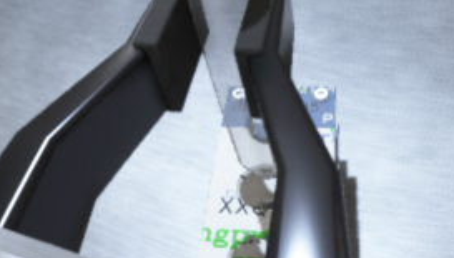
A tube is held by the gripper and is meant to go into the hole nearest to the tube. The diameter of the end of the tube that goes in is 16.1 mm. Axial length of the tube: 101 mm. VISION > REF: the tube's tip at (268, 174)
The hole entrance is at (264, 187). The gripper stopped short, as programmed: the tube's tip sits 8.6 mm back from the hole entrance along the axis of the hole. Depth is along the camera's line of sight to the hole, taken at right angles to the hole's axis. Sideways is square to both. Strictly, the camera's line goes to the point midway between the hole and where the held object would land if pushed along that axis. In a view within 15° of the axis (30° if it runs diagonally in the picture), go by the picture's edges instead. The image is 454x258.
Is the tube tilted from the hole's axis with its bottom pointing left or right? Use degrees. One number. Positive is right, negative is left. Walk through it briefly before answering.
Bottom at (268, 174)
50 mm back along its center line: (241, 76)
If it were straight, that would be at (240, 75)
The difference has a component of 0.9 px right
At about 3.74 px/mm, that's 0.9 / 3.74 = 0.2 mm
Its upper end leans asin(0.2 / 50) = 0° that way
So: 0
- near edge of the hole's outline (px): (270, 208)
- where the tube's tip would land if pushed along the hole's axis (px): (272, 187)
